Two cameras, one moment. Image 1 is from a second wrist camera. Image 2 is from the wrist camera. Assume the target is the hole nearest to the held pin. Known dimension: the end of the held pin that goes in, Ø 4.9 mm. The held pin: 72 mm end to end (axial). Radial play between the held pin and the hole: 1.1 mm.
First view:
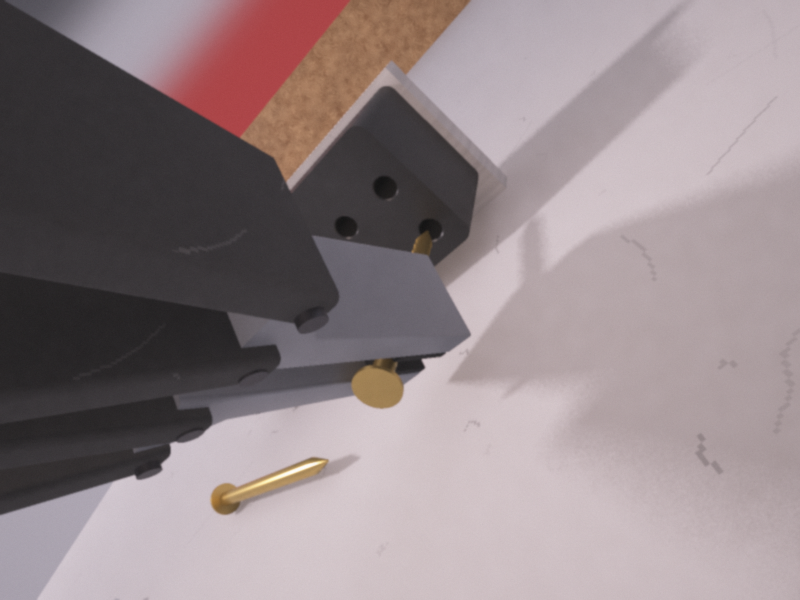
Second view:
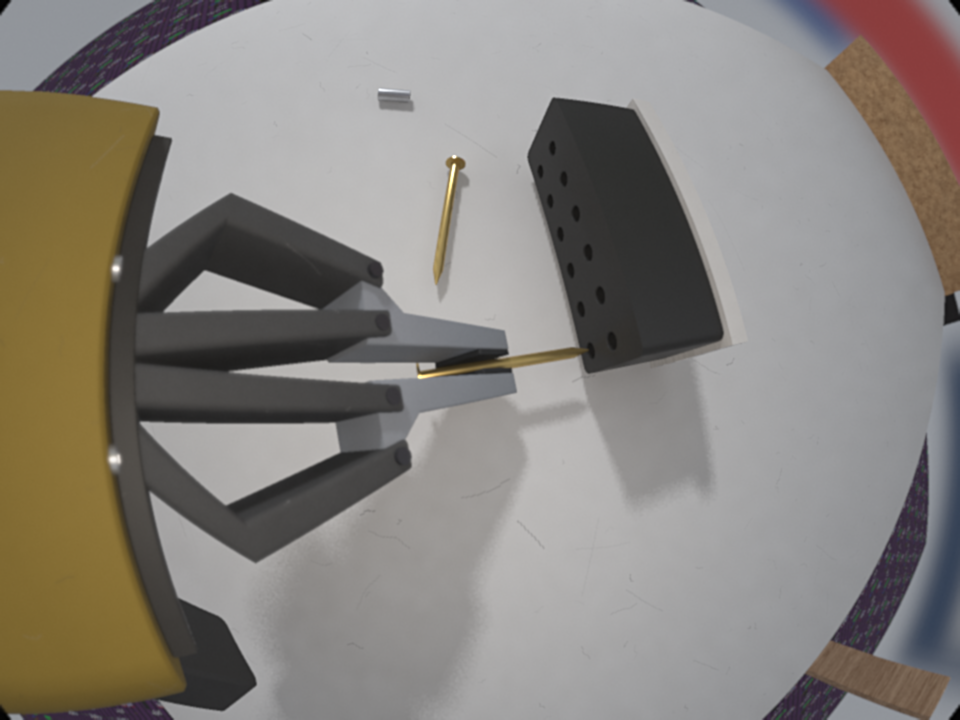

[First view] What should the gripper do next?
It's lined up and straight, so guide it straight in.
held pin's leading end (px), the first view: [427, 231]
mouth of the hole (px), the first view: [430, 230]
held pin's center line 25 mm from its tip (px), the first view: [414, 273]
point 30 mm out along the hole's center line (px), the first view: [415, 281]
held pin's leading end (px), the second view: [587, 350]
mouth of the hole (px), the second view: [590, 350]
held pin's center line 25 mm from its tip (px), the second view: [534, 358]
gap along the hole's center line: 1 mm
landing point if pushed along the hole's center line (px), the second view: [590, 349]
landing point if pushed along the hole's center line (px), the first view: [428, 229]
